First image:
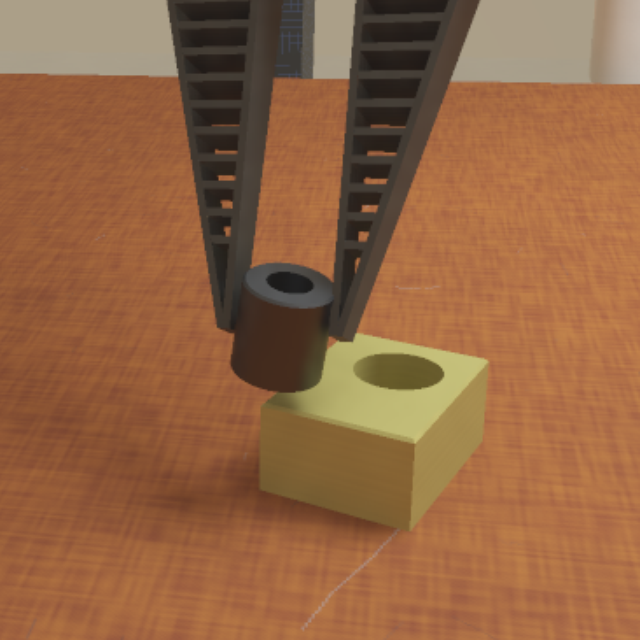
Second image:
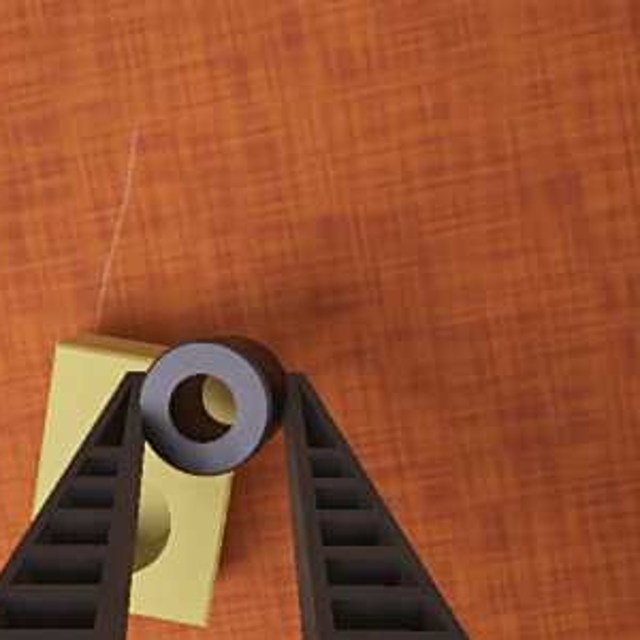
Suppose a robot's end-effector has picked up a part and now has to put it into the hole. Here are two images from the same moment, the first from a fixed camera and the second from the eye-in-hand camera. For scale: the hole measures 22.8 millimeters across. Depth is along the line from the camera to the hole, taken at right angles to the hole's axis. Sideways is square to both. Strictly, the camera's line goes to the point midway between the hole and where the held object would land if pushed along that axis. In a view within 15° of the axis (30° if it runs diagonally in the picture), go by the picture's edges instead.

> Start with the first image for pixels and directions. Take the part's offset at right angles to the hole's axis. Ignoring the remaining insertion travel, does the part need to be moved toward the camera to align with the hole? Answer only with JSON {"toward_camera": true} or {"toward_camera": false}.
{"toward_camera": false}

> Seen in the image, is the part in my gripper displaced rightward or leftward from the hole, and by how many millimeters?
Leftward, 29.9 mm

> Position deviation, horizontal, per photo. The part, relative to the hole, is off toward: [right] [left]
Left

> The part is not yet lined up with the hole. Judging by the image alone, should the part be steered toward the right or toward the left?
Toward the right

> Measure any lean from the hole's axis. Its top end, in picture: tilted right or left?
right

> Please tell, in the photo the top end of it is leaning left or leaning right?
right

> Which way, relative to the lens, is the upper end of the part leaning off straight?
Toward the lens
